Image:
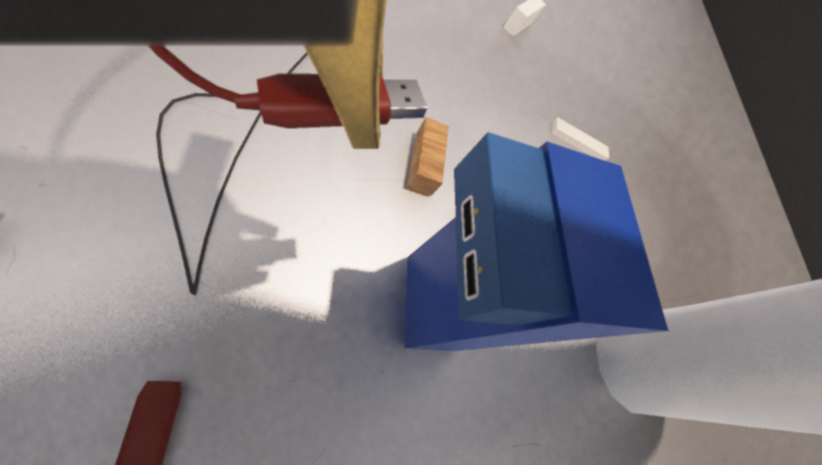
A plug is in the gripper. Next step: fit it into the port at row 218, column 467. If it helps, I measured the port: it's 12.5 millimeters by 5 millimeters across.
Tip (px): (420, 98)
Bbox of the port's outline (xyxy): [463, 197, 473, 238]
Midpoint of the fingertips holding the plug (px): (369, 113)
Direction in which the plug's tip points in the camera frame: [0.94, -0.15, 0.32]
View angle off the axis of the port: 61°

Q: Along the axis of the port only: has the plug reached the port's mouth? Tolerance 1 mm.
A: No
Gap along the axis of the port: 21 mm
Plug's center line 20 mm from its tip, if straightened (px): (358, 78)
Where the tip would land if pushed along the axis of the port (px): (478, 118)

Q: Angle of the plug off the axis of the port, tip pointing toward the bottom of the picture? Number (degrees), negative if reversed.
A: -18

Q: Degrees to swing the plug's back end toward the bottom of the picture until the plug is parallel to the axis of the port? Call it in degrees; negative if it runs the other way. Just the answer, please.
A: -18

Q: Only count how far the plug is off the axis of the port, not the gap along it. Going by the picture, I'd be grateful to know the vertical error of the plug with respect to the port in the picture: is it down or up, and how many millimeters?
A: Up, 32 mm

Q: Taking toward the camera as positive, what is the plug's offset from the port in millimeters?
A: -14 mm

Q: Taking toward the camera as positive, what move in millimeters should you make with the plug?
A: 14 mm
